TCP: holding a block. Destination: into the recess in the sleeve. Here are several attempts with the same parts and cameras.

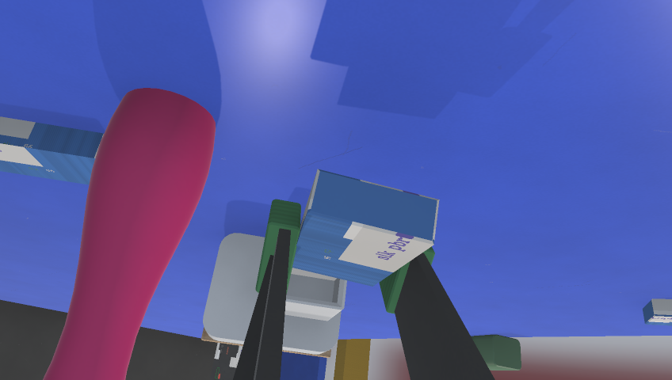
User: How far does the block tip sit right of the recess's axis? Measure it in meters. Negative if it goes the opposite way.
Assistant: -0.0003

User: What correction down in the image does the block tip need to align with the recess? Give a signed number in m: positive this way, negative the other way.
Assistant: -0.0074

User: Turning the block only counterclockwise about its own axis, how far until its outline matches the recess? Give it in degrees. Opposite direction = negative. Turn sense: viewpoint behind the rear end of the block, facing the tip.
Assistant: 4

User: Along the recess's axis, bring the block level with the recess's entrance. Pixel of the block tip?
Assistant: (306, 298)

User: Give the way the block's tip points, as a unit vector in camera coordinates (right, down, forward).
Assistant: [-0.16, 0.36, 0.92]

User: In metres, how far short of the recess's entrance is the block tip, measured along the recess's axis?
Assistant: Can't tell exactly when looking along the axis: probably 0.0630 to 0.0860 m. A side view would settle it.

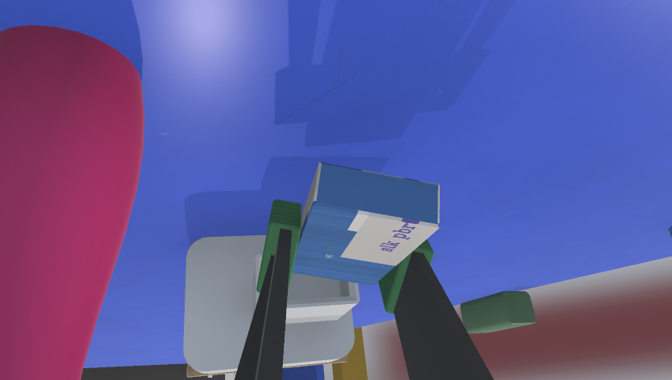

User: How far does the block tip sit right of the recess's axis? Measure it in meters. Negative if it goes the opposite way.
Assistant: 0.0054

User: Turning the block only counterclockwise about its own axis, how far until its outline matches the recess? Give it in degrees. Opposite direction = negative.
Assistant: 12

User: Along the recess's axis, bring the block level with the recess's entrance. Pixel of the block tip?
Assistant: (322, 279)

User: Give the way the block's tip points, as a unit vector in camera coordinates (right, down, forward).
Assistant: [-0.18, 0.42, 0.89]

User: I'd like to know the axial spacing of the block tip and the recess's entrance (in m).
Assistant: 0.0219

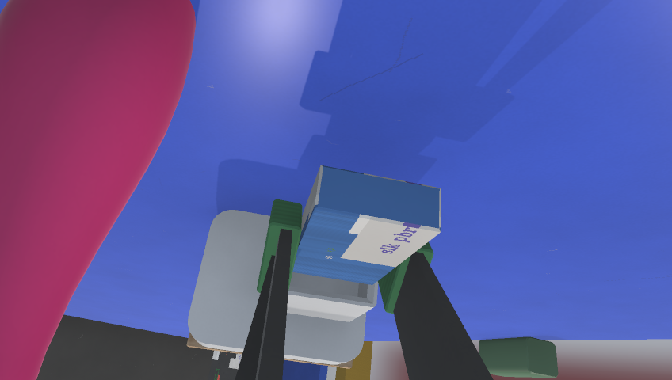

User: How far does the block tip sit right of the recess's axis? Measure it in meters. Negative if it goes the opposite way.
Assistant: 0.0000

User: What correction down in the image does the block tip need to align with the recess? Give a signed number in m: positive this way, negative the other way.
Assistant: 0.0000

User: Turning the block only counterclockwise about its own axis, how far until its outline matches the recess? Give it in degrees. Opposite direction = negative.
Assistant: 0

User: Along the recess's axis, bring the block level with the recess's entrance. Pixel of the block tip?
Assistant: (326, 270)

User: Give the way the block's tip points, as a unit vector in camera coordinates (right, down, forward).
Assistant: [-0.19, 0.40, 0.90]

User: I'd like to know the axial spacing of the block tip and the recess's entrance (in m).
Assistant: 0.0108

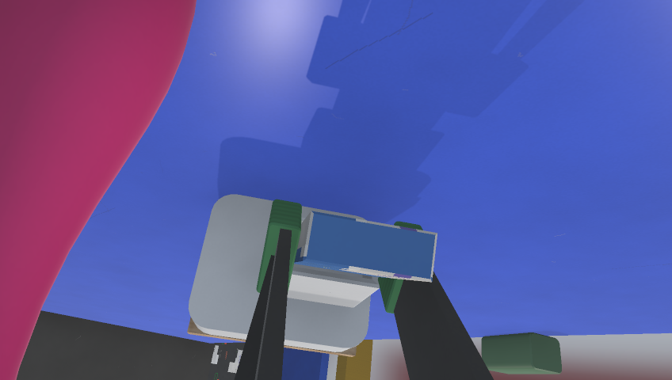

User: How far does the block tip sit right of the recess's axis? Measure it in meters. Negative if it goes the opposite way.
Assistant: 0.0003

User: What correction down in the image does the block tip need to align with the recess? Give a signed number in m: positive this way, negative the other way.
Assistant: -0.0022

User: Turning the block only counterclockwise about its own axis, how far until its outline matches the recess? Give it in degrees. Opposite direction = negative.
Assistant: 0

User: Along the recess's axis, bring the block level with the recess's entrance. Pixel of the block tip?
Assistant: (331, 257)

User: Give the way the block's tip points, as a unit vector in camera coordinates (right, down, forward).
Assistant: [-0.14, 0.17, 0.97]

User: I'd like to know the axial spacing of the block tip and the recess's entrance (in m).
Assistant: 0.0041

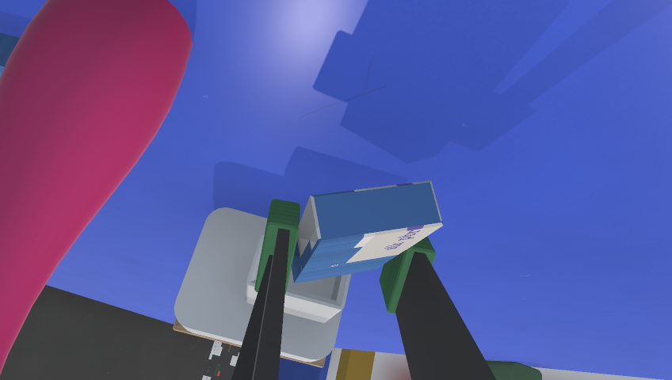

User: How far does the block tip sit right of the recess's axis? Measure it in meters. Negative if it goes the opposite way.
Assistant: 0.0071

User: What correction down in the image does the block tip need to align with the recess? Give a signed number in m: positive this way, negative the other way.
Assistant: -0.0021

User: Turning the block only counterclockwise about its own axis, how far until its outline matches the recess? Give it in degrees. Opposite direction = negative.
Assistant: -24

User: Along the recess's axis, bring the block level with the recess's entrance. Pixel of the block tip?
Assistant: (320, 277)

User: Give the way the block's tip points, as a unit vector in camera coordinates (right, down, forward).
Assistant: [-0.17, 0.34, 0.92]

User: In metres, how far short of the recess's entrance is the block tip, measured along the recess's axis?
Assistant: Can't tell exactly when looking along the axis: probably 0.0210 to 0.0400 m. A side view would settle it.

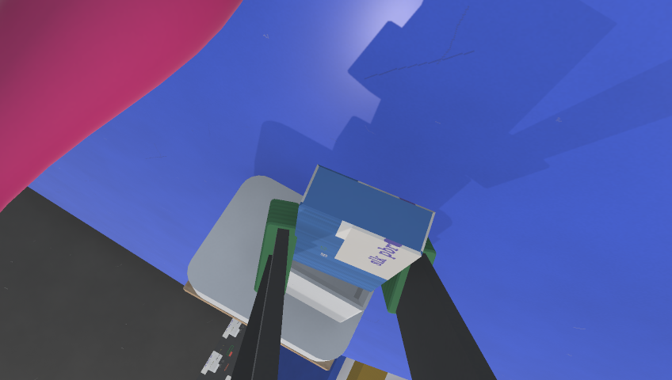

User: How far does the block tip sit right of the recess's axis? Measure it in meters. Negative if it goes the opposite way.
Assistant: 0.0021

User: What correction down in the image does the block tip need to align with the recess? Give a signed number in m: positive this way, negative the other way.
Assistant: -0.0020

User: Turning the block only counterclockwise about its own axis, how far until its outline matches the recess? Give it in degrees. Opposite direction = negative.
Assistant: -6

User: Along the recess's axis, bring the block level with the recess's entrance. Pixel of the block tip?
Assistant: (334, 264)

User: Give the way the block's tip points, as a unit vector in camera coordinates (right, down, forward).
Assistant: [-0.12, 0.35, 0.93]

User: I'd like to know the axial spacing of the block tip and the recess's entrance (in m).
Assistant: 0.0045

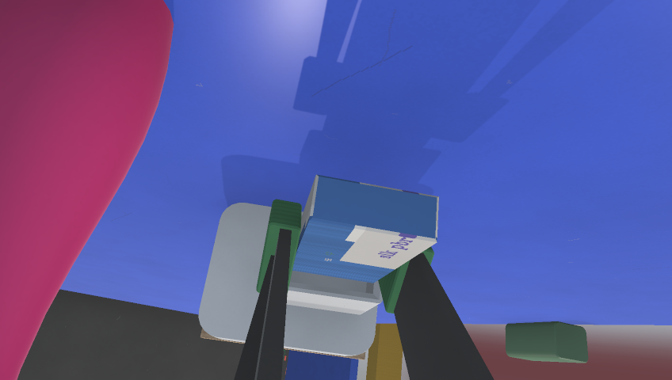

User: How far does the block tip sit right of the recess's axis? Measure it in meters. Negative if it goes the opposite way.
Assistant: -0.0001

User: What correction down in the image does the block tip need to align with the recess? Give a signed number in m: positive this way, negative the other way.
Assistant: 0.0003

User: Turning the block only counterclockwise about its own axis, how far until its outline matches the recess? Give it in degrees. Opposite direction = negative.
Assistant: 0

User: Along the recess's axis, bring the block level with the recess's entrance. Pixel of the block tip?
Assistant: (331, 265)

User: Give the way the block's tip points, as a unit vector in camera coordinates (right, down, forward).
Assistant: [-0.17, 0.35, 0.92]

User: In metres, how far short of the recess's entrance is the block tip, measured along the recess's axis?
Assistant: Can't tell exactly when looking along the axis: probably 0.0020 to 0.0190 m. A side view would settle it.

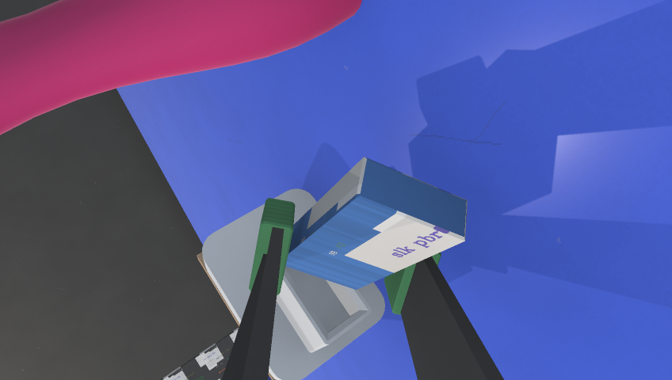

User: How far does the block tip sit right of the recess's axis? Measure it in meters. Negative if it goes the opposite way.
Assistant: -0.0023

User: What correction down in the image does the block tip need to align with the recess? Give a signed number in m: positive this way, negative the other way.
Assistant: 0.0036

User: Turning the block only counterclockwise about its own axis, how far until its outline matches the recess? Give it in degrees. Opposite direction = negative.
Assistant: -42

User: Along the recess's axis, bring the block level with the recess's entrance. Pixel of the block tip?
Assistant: (313, 272)

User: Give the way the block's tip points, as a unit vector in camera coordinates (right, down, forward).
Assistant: [-0.40, 0.39, 0.83]

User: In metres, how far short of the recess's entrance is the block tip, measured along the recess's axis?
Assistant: Can't tell exactly when looking along the axis: probably 0.0100 to 0.0280 m. A side view would settle it.
